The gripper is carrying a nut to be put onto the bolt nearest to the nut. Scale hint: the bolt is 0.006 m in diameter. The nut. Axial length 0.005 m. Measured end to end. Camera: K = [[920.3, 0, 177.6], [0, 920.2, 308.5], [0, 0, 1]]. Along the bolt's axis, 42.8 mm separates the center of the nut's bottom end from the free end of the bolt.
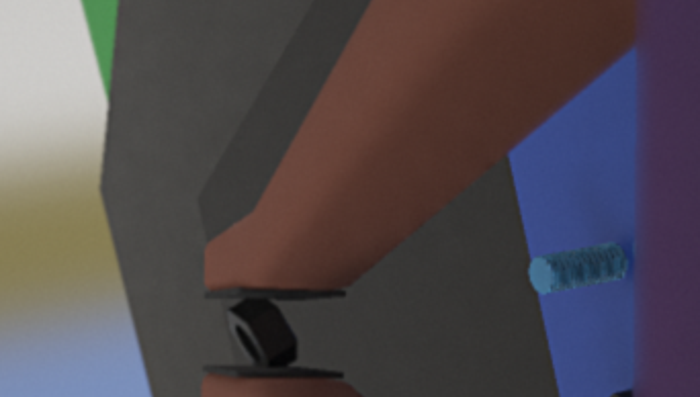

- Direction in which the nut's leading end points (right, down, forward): [0.84, -0.51, 0.19]

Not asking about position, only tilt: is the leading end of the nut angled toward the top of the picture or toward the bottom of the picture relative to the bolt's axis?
Up

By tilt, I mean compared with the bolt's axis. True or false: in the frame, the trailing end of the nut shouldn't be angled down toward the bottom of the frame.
True
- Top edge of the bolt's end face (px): [536, 256]

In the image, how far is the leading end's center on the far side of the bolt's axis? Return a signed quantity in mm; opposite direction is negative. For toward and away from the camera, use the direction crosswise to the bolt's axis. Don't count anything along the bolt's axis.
-2.0

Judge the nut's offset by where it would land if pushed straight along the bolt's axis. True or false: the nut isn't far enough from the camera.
True
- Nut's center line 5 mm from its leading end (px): [248, 343]
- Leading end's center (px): [278, 324]
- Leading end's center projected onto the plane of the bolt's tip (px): [548, 273]
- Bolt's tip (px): [540, 275]
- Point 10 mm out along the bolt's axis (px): [481, 286]
